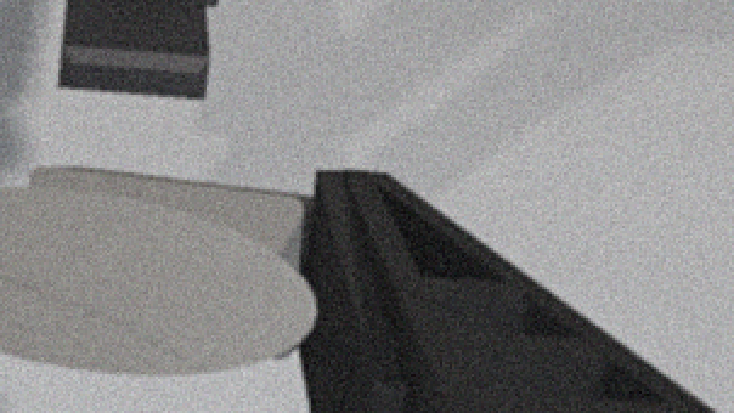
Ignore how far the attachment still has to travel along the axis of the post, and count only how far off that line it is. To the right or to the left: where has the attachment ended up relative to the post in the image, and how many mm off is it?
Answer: To the right, 5.5 mm

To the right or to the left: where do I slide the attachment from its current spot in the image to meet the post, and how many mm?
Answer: To the left, 5.5 mm

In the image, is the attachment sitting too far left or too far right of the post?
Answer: Right

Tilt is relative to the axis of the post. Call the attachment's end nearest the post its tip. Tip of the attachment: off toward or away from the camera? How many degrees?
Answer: Away, 35°

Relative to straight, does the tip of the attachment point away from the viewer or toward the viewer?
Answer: away

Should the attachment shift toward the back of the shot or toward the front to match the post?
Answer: Toward the front

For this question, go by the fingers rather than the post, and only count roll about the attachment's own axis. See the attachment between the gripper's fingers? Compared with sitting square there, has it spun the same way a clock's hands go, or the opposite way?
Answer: It has spun the same way as a clock's hands, by 3°.

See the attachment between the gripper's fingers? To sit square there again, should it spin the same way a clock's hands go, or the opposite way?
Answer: It should spin the opposite way to a clock's hands, by 3°.

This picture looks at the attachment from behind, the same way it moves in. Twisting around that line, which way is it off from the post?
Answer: Counterclockwise.

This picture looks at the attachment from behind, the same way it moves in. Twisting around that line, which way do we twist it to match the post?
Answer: Clockwise.

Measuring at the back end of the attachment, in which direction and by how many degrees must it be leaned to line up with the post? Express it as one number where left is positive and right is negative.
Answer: -12°

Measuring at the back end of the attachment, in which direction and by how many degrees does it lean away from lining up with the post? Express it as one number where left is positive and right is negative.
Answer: +12°

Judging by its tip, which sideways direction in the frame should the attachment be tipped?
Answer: Left
